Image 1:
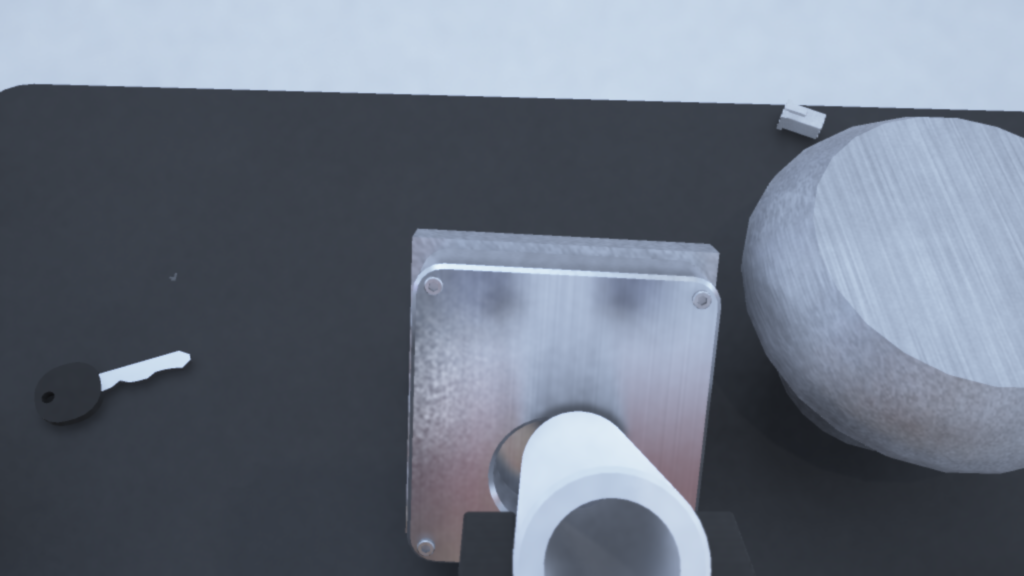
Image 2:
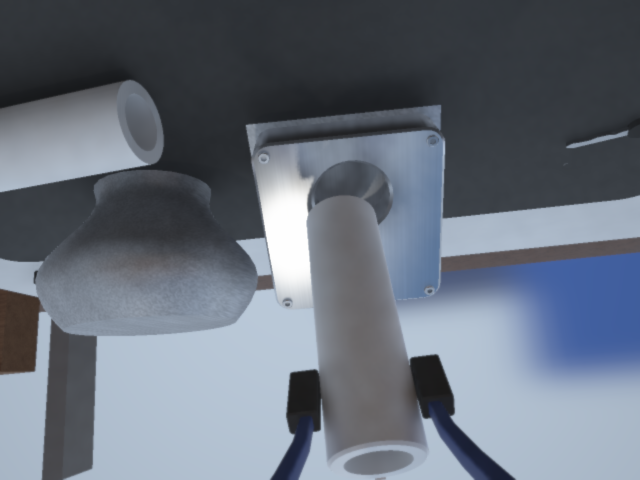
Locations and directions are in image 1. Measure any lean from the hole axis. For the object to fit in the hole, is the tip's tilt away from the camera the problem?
Yes
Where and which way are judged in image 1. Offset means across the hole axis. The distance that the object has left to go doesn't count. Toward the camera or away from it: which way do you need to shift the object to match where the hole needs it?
Away
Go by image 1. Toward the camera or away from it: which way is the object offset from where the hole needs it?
Toward
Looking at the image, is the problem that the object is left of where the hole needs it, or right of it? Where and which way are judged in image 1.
It's right of it.
